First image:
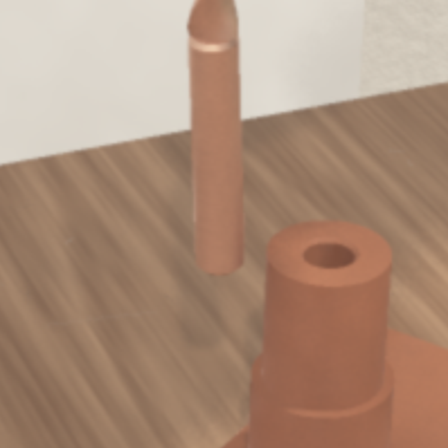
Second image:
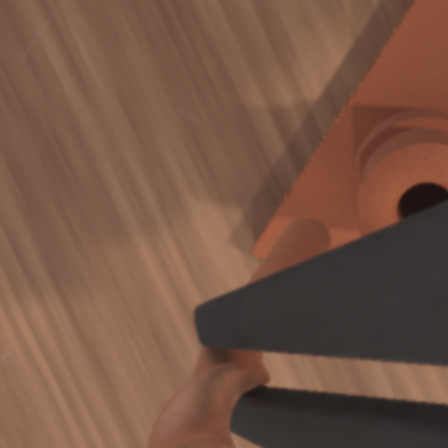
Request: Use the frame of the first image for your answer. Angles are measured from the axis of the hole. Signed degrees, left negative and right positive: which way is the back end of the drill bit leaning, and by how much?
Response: -3°

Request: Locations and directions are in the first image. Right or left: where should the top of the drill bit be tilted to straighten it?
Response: right

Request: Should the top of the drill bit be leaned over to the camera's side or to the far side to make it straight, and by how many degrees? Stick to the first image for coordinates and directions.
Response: To the far side, 2 degrees.

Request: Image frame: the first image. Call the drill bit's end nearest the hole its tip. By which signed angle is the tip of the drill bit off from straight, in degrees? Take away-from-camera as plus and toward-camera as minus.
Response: +2°

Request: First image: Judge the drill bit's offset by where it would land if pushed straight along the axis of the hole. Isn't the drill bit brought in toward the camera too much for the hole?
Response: Yes

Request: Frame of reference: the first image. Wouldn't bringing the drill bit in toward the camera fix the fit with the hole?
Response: No

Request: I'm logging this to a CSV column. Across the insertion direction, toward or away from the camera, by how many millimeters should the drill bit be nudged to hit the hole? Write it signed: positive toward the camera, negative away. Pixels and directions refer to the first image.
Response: -6

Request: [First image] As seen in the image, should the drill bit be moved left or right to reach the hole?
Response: Right
